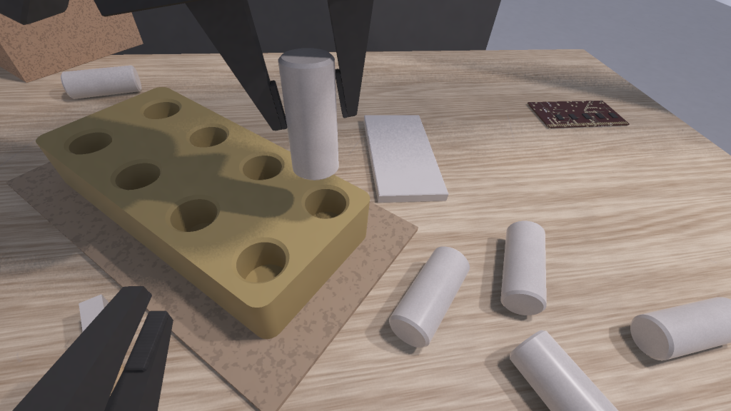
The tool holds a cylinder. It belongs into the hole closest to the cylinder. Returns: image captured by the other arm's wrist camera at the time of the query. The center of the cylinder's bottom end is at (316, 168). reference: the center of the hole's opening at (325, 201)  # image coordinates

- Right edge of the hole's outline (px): (346, 200)
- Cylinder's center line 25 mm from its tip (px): (311, 119)
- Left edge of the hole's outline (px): (304, 201)
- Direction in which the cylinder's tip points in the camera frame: [-0.02, 0.77, 0.64]
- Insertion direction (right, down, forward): [-0.07, 0.69, 0.72]
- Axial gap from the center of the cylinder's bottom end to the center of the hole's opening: 25.5 mm
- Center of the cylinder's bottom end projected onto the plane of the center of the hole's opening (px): (317, 205)
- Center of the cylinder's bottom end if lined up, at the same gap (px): (324, 163)
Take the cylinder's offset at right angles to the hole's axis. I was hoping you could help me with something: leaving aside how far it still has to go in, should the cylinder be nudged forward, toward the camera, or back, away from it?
back
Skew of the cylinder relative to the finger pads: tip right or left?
Left
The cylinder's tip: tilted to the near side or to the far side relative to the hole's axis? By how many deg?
7 deg to the near side
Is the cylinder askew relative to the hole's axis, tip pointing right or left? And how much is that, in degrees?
2 deg right
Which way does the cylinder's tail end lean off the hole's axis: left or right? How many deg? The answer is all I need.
2 deg left
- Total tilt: 7 deg
